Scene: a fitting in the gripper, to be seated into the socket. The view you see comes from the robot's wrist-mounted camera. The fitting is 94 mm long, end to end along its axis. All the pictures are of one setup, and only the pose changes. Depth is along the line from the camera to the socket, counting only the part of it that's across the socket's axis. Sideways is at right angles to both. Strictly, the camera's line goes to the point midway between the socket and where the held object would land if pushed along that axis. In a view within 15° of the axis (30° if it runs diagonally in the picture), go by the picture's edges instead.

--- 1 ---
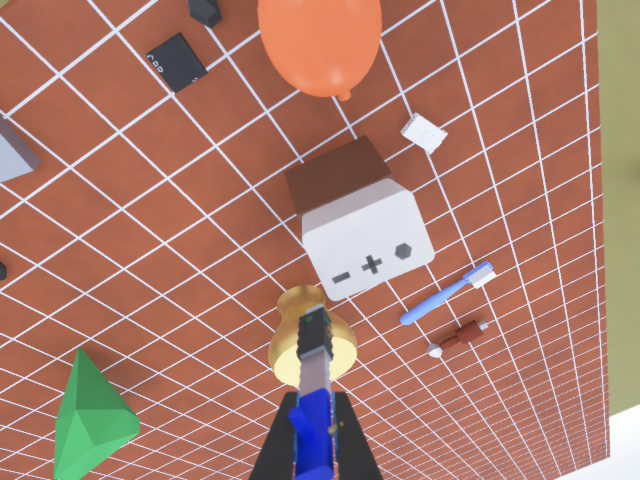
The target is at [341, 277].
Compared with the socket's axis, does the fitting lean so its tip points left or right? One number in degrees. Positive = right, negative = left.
2
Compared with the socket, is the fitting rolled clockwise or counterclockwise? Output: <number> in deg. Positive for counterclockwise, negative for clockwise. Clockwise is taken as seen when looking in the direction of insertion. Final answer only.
3
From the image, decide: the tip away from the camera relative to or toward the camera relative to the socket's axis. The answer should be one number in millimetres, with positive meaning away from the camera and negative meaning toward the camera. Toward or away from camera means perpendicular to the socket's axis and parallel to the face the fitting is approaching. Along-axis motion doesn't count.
12.9
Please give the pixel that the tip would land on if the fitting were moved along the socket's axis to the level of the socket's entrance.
[315, 306]
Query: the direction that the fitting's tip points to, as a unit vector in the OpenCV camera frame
[0.00, -0.30, 0.95]

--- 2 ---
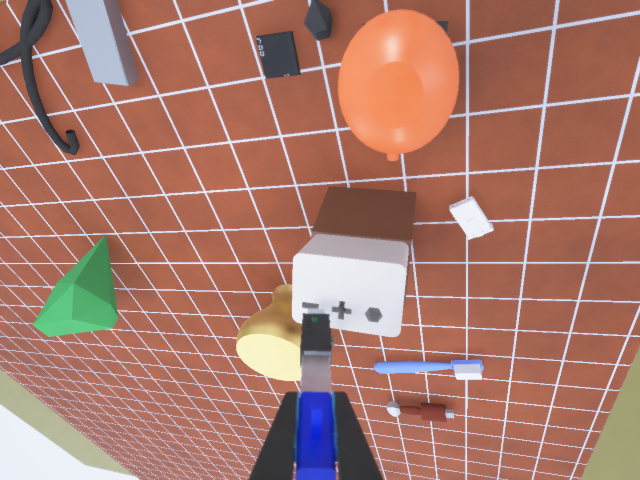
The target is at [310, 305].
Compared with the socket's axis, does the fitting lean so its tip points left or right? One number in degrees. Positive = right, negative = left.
-13
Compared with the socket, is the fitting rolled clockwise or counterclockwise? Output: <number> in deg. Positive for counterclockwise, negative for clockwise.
0
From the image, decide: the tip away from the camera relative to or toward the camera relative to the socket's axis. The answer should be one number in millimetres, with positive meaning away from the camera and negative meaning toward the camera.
-3.2
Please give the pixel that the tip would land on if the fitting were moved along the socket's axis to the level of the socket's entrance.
[319, 305]
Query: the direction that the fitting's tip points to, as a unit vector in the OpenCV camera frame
[0.00, -0.28, 0.96]

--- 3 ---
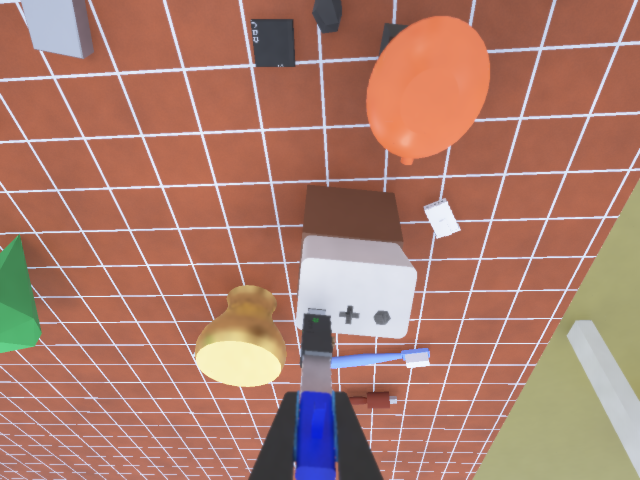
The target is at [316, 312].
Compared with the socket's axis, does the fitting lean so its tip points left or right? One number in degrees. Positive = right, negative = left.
0
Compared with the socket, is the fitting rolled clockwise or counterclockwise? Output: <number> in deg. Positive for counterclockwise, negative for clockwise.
0
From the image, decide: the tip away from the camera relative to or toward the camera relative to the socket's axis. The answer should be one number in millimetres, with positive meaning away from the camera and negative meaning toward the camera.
0.1
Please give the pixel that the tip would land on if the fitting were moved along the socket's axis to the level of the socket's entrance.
[316, 312]
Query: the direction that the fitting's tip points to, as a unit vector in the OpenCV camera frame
[0.00, -0.27, 0.96]

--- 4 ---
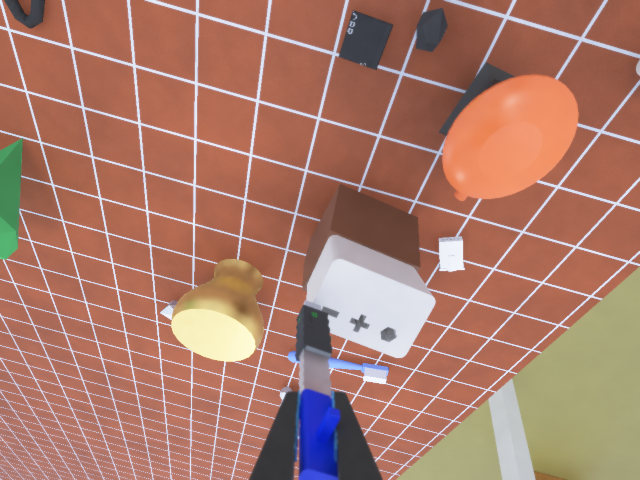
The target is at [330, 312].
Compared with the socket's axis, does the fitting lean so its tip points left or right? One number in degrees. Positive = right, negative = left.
-1
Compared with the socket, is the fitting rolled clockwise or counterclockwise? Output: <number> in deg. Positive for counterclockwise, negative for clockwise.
1
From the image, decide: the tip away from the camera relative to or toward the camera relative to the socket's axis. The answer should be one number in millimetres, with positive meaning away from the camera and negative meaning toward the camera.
-4.8
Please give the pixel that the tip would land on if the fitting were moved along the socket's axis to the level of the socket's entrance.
[311, 304]
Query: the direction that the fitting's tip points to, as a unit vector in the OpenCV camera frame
[-0.03, -0.33, 0.94]

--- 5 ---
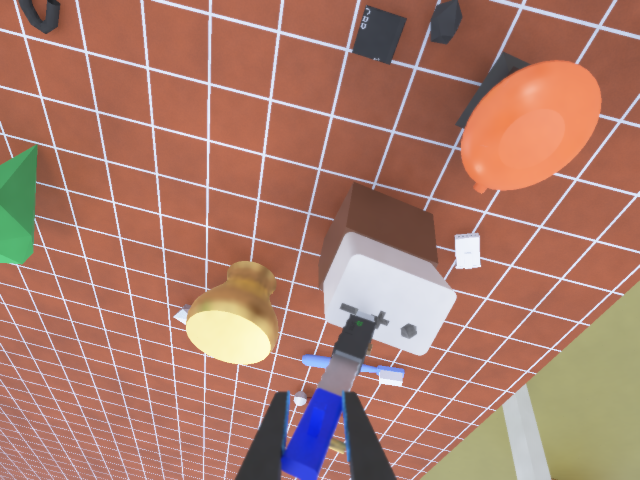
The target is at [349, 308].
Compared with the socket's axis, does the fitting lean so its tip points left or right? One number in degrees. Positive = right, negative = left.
17
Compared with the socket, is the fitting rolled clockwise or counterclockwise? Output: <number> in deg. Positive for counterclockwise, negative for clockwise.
10
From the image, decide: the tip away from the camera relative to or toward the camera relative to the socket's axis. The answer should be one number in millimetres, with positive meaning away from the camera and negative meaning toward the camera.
4.4
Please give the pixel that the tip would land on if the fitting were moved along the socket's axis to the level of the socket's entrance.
[365, 314]
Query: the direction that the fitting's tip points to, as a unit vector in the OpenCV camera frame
[0.31, -0.25, 0.92]

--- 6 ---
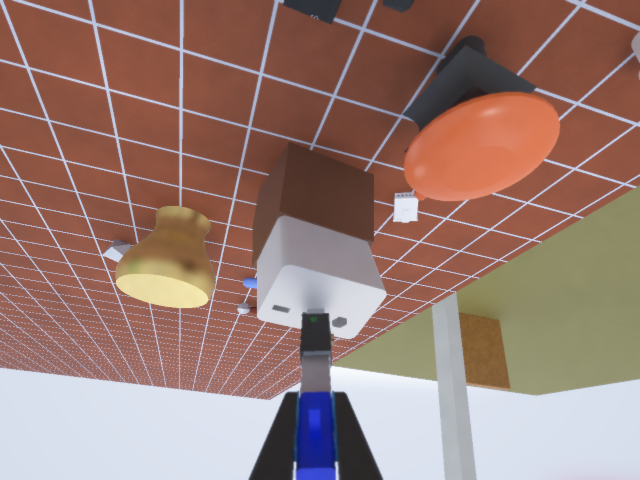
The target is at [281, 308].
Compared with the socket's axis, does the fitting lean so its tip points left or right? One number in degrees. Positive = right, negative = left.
5
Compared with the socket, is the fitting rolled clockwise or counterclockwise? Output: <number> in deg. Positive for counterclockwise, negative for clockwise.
26
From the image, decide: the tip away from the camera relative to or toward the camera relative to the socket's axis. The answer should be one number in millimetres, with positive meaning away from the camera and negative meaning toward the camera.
3.5
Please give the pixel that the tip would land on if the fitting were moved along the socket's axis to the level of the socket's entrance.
[315, 309]
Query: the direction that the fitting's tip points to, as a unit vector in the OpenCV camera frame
[0.00, -0.28, 0.96]

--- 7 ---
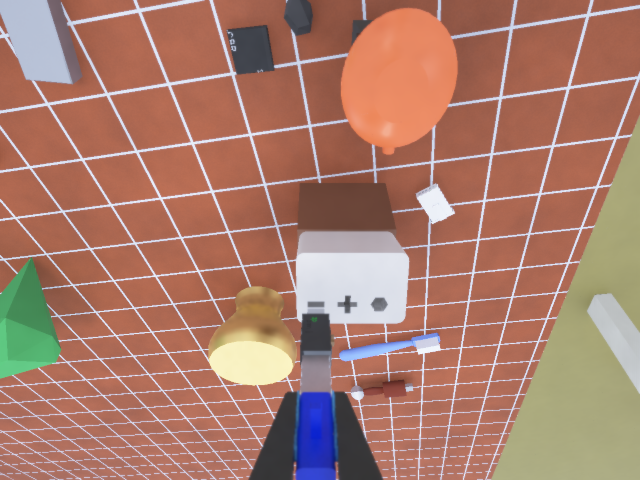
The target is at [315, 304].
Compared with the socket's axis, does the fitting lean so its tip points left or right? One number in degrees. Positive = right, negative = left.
0
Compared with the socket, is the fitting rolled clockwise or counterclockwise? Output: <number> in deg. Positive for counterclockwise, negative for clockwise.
0
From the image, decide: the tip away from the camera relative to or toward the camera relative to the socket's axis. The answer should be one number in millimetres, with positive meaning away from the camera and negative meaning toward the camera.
0.0
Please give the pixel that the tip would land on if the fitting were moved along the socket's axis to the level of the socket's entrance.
[315, 304]
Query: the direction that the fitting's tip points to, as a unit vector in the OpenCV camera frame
[0.00, -0.28, 0.96]

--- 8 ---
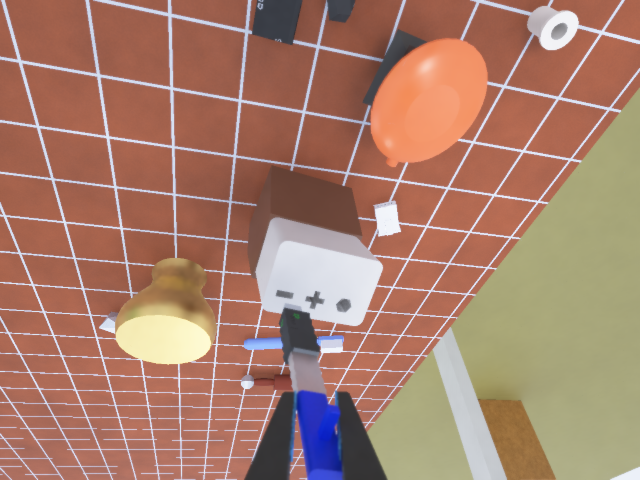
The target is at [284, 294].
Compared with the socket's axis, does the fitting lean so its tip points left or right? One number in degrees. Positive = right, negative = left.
3
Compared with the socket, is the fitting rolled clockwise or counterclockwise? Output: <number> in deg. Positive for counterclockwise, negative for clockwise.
0
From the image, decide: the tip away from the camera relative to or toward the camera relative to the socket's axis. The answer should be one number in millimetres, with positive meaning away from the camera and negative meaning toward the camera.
4.5
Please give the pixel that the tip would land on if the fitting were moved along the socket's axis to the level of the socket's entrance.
[290, 301]
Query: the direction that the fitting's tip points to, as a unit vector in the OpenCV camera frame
[-0.16, -0.32, 0.94]
